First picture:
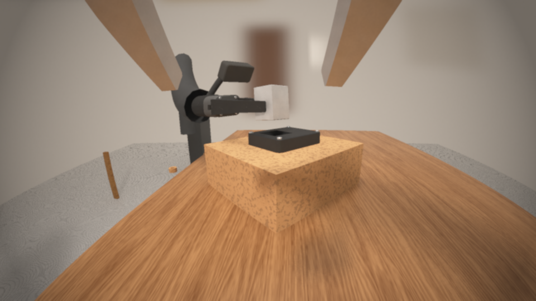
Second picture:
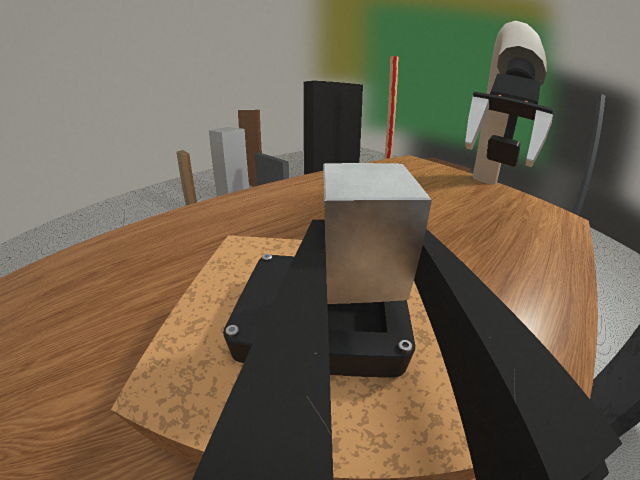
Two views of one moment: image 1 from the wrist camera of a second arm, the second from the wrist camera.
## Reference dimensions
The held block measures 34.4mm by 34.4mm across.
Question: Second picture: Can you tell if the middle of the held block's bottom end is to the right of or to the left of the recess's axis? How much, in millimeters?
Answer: 4.7 mm right

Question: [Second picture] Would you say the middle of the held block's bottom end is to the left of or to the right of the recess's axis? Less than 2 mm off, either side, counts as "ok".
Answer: Right

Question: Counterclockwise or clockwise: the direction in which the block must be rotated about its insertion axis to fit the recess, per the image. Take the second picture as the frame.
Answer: clockwise

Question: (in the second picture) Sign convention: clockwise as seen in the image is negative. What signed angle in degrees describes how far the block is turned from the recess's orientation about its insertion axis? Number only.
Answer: 6

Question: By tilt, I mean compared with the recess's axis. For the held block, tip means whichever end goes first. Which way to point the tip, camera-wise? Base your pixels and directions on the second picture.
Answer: Toward the camera.

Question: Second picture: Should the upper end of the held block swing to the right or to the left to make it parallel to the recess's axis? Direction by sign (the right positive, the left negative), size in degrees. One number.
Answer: 1

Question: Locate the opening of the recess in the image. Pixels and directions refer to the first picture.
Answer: (275, 132)

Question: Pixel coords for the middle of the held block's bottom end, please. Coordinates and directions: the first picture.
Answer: (272, 119)

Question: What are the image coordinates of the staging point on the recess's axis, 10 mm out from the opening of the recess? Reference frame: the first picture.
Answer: (275, 126)

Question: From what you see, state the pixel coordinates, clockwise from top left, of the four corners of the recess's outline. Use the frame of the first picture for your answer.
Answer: (258, 133), (276, 130), (292, 132), (274, 136)

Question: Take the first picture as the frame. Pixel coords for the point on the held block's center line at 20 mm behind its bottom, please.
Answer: (271, 105)

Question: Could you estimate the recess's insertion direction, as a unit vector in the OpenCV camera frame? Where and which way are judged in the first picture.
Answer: [0.02, 0.97, 0.26]

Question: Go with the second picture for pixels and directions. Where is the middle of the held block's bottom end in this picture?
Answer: (363, 275)

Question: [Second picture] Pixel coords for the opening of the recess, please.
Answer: (350, 304)

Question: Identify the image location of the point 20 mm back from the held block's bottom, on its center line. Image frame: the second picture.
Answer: (366, 239)

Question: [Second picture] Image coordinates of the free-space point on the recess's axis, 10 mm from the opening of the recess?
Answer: (351, 289)

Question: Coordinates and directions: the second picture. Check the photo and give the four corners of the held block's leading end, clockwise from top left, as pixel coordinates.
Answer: (326, 254), (390, 252), (406, 299), (328, 303)

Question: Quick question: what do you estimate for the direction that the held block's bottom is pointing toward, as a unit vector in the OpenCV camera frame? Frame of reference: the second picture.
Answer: [0.02, 0.83, 0.56]

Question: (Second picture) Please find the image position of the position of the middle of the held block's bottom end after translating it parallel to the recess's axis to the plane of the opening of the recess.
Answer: (359, 306)

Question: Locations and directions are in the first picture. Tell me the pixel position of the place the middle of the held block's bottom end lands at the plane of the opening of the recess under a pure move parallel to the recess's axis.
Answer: (272, 133)
